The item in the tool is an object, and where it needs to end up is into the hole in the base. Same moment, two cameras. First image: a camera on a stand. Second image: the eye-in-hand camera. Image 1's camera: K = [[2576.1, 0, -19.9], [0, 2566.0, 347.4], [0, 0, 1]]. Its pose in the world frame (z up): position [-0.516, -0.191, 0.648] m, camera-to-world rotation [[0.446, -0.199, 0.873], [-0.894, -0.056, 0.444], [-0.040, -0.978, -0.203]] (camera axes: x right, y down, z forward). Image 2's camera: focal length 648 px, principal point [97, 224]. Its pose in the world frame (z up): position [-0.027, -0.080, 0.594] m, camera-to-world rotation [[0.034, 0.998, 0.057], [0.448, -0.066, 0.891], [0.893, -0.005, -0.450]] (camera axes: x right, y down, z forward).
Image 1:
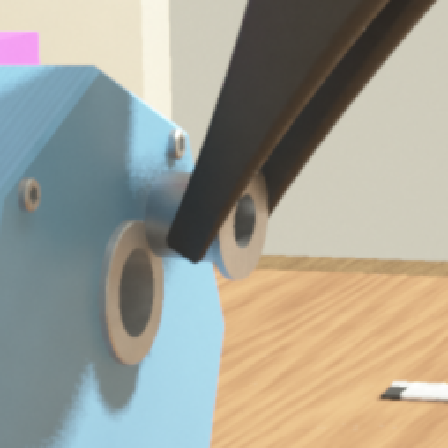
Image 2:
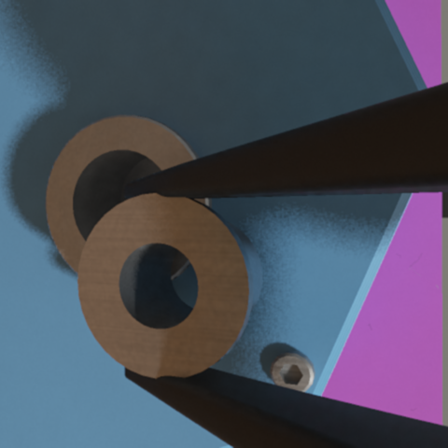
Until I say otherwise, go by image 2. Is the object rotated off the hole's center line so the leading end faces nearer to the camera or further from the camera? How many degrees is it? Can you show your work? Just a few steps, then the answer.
If it were straight, the object would be seen about 19° from end-on
It's seen about 20° from end-on
Its tail end leans 20 - 19 = 1° further from the camera, so its leading end points nearer to the camera
Answer: 1° nearer
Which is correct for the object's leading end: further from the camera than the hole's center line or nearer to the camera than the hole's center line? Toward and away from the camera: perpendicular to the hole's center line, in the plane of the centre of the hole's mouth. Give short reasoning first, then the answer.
Image 2: leading end at [204, 274], hole at [121, 205]
Image 1: leading end at [164, 213], hole at [136, 292]
Let g be the gap along the axis, d the offset away from image 2's camera, and s the offset downward in image 2
s ≈ 14.5 mm
In image 2 it looks -12.3 mm out along the axis: 0.42 g + 0.9 d - 0.14 s = -12.3
In image 1 it looks 4.9 mm out along the axis: 0.92 g + 0.16 d + 0.36 s = 4.9
Solving: g = 1.8 mm, d = -12.2 mm
Answer: nearer
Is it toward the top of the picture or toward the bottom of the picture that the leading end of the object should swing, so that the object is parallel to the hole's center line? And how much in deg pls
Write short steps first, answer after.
Leading end at [204, 274]
10 mm back along its center line: [181, 280]
If it were straight, that would be at [184, 284]
The difference has a component of 4.2 px toward the top of the picture
At about 6.85 px/mm, that's 4.2 / 6.85 = 0.6 mm
Its tail end leans asin(0.6 / 10) = 3° that way, so its leading end points toward the bottom of the picture
Answer: 3° up
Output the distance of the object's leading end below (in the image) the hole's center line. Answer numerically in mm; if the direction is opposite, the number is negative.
14.5
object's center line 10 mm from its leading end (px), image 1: [206, 217]
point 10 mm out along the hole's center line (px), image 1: [180, 295]
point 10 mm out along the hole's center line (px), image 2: [94, 207]
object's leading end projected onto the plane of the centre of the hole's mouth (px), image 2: [208, 273]
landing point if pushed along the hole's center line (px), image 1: [155, 213]
